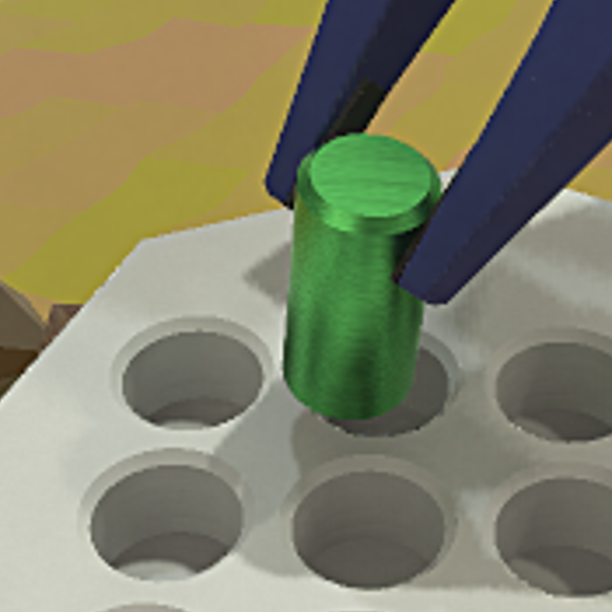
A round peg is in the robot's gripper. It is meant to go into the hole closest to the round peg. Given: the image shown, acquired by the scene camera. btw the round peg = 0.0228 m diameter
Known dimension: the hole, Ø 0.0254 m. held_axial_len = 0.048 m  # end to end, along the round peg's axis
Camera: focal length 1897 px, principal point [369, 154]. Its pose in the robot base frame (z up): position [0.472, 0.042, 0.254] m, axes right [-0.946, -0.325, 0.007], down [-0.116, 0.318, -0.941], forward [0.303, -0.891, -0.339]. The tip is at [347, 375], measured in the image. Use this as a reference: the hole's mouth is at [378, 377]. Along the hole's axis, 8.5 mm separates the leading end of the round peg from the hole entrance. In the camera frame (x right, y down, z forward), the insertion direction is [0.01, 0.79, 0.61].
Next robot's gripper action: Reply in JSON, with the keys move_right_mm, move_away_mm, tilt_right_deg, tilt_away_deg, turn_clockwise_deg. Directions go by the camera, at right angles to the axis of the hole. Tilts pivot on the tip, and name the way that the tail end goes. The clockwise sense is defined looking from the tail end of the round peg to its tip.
{"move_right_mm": 5.3, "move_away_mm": 8.2, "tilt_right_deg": -5, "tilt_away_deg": 5, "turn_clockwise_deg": 0}
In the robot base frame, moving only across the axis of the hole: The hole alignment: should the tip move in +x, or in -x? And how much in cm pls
-x, 0.24 cm
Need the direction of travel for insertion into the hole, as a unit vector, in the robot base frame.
[0.08, -0.29, -0.95]
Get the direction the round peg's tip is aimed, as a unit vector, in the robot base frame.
[0.20, -0.34, -0.92]
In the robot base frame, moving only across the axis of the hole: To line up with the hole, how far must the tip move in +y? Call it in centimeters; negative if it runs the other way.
-0.92
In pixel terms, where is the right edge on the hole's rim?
[449, 376]
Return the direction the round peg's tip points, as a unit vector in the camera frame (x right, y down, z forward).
[-0.08, 0.73, 0.67]
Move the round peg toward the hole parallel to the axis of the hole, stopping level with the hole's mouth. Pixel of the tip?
[348, 411]
